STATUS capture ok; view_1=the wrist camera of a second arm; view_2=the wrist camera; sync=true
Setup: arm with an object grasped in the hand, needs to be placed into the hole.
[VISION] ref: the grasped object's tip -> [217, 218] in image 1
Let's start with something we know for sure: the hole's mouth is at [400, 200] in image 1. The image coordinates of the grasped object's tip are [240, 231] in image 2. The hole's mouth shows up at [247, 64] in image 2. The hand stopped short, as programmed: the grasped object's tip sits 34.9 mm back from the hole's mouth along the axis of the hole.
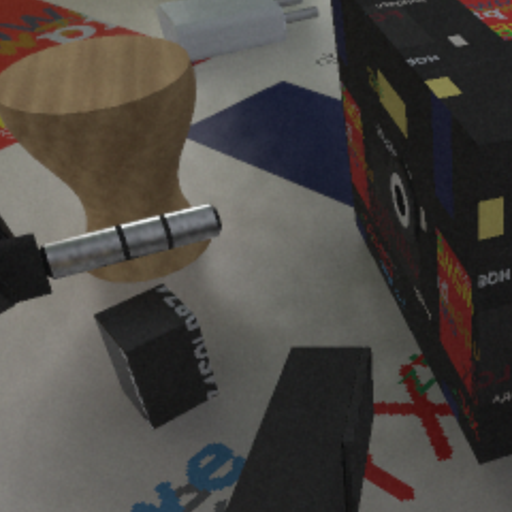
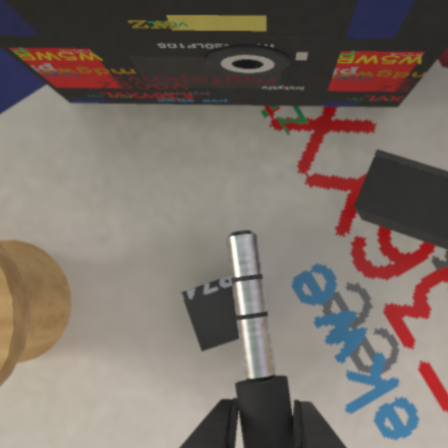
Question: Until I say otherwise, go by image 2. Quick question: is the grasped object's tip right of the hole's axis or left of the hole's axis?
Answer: left

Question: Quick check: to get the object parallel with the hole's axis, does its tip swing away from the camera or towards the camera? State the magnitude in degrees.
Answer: 3.7 degrees towards

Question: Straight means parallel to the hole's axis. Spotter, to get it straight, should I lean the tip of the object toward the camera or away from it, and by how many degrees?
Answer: Toward the camera, 3.7°

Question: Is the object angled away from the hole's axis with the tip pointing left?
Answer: yes

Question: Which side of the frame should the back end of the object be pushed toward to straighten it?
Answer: Left

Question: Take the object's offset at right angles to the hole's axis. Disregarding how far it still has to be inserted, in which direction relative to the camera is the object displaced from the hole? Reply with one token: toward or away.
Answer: toward

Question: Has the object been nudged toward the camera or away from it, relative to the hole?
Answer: Toward it

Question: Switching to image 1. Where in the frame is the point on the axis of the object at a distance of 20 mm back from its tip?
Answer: [104, 247]

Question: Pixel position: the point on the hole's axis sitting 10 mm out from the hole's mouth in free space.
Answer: [351, 211]

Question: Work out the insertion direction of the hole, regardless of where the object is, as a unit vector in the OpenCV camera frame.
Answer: [0.94, -0.24, 0.26]

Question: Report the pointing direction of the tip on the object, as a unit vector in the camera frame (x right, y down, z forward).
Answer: [0.87, -0.28, 0.41]

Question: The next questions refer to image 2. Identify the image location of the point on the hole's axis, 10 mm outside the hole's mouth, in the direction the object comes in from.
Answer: [246, 112]

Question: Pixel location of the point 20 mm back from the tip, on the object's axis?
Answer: [254, 330]

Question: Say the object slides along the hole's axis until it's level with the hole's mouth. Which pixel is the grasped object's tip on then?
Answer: [244, 57]

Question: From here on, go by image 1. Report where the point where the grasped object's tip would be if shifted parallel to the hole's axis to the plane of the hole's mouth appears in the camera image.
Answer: [398, 180]
